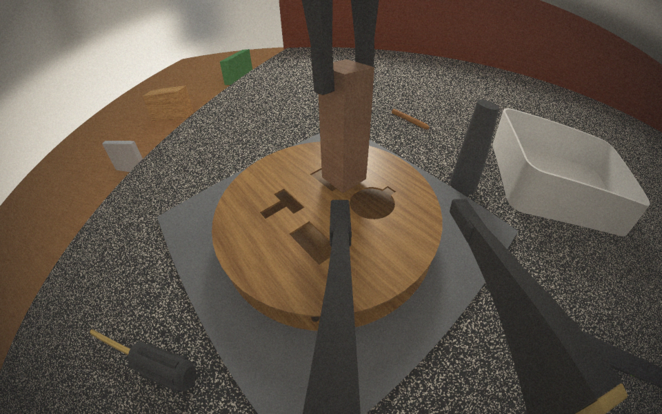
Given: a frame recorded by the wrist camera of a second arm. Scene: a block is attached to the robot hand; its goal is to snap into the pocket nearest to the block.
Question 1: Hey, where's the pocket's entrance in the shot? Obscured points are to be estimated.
[334, 174]
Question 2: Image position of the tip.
[344, 178]
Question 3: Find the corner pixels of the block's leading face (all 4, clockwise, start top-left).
[322, 177], [345, 165], [366, 179], [342, 193]
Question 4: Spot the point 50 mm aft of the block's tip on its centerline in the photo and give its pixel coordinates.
[345, 119]
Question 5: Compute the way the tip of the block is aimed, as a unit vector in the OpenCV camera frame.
[0.00, 0.72, 0.70]
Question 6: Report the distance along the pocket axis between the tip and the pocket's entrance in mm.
3 mm
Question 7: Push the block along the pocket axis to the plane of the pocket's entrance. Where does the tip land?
[344, 181]
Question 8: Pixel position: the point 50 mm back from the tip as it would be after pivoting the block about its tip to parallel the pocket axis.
[343, 119]
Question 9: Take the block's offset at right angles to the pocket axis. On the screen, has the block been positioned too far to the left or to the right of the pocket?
It has been positioned too far to the right.
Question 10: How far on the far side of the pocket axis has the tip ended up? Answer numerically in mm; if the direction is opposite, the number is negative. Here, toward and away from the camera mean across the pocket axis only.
-9
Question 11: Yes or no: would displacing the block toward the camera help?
No
